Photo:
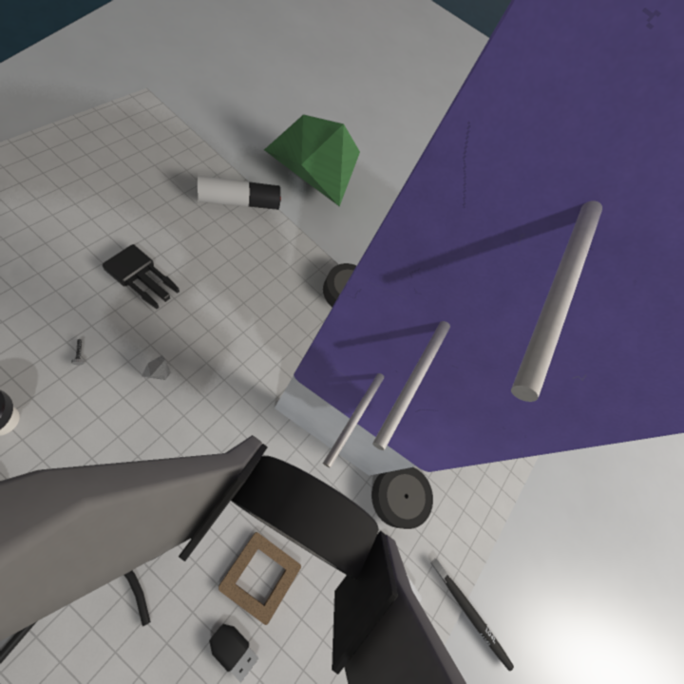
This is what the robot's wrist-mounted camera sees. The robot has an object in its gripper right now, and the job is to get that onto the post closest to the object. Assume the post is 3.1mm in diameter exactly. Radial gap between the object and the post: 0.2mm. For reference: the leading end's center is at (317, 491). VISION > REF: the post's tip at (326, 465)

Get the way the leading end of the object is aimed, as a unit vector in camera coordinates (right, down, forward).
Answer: [0.47, -0.74, 0.47]

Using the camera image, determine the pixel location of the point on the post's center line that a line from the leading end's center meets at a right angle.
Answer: (311, 490)

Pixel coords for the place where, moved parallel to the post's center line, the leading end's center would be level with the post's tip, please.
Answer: (333, 465)

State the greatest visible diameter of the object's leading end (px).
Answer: 139 px

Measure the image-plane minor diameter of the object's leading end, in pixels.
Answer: 21 px

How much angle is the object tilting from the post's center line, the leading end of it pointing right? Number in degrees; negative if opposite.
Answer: -2

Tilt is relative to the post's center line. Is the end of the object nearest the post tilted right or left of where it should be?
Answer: left

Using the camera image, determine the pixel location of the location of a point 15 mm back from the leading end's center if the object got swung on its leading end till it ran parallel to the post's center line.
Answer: (290, 537)

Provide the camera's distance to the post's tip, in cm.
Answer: 13.6 cm

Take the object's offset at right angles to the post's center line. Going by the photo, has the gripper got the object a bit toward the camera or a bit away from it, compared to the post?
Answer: A bit toward the camera, 5.2 mm.

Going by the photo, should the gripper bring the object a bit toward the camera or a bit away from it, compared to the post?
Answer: A bit away from the camera, 5.2 mm.

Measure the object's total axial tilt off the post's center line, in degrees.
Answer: 2°
